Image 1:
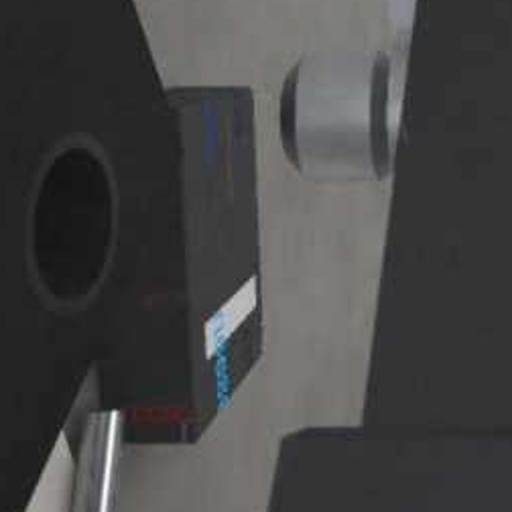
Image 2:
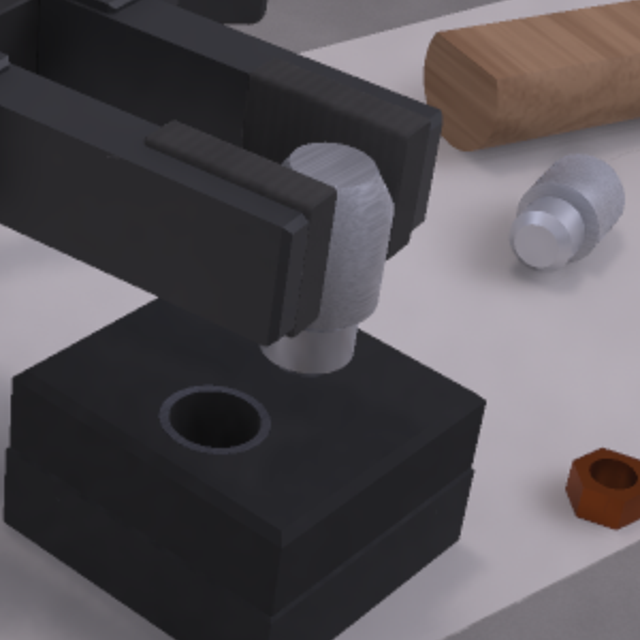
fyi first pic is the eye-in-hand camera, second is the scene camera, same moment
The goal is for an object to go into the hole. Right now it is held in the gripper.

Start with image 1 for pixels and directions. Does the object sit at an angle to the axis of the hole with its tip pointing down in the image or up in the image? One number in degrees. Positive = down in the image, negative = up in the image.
0.0
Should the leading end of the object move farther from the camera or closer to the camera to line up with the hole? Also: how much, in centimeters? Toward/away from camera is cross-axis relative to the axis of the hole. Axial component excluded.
1.02 cm closer
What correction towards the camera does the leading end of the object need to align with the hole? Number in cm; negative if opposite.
1.02
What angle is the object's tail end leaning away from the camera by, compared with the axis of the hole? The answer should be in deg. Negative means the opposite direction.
0.0
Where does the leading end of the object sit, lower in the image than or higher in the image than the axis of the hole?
Higher
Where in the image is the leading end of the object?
[292, 115]
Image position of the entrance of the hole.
[75, 223]
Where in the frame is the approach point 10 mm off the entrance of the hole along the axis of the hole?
[161, 223]
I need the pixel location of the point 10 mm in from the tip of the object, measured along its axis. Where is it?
[370, 115]
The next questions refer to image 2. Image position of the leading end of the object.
[304, 356]
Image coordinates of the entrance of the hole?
[215, 419]
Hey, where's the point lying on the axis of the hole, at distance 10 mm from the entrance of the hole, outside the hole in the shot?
[220, 376]
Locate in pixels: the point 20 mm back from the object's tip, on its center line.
[318, 263]
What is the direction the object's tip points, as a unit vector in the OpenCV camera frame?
[-0.11, 0.79, 0.60]
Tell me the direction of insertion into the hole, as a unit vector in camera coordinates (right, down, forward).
[-0.11, 0.79, 0.60]
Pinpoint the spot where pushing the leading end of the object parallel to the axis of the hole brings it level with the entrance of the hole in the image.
[290, 453]
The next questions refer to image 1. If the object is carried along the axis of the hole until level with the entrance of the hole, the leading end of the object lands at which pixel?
[119, 115]
